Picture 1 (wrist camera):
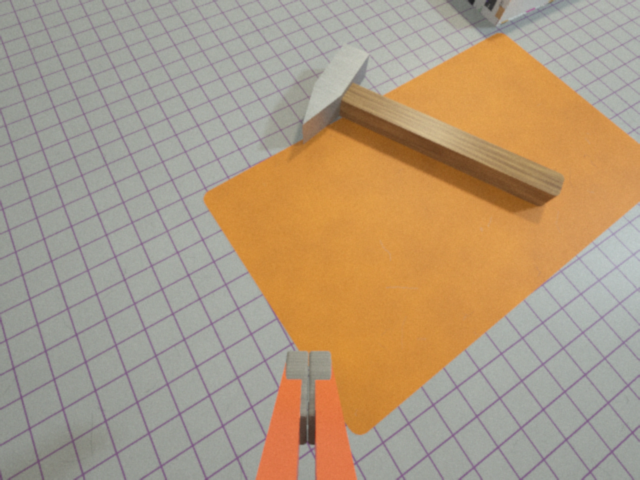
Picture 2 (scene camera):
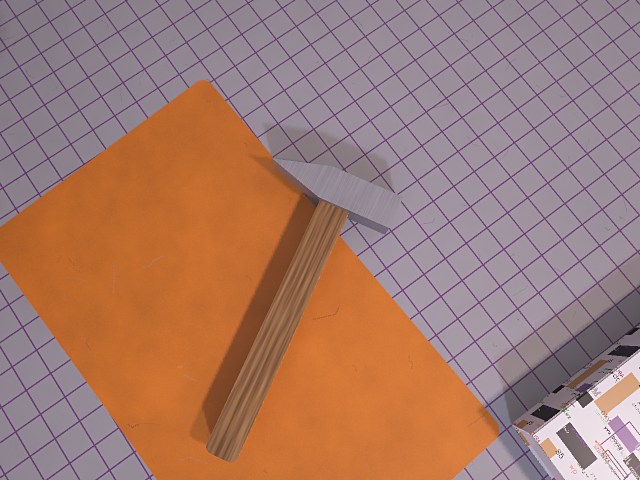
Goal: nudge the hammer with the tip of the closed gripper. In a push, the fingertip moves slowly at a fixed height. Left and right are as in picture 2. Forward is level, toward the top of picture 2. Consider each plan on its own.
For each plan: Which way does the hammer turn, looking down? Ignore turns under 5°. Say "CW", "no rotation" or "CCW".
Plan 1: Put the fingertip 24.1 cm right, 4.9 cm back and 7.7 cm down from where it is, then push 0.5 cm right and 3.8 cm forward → CCW
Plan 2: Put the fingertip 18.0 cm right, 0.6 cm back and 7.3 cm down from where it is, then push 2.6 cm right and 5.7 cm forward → CW
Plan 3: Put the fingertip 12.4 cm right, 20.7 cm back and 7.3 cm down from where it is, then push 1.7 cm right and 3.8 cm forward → no rotation
